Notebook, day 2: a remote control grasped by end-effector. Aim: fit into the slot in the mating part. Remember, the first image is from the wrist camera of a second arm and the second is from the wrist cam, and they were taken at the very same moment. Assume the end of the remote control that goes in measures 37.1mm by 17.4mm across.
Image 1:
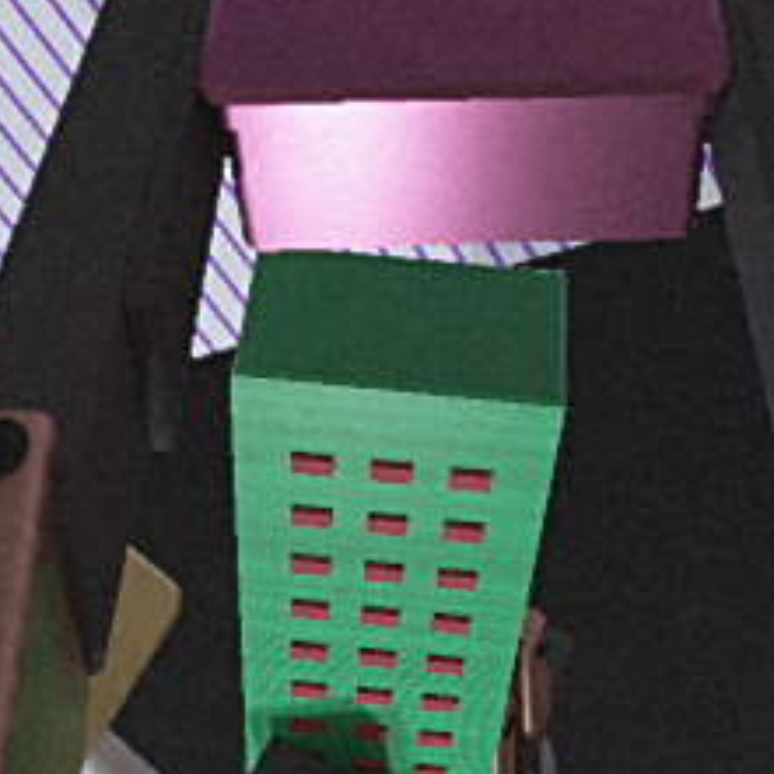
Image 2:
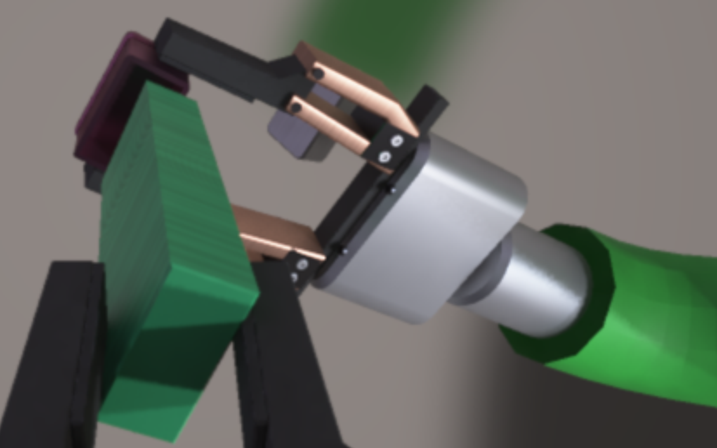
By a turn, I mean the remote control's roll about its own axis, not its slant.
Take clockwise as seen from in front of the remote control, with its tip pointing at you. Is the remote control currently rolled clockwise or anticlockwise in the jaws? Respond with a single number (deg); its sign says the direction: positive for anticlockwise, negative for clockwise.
24
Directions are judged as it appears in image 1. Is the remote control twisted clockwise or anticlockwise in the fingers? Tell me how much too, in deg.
Anticlockwise, 24°
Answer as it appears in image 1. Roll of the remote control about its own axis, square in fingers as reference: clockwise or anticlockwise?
Anticlockwise
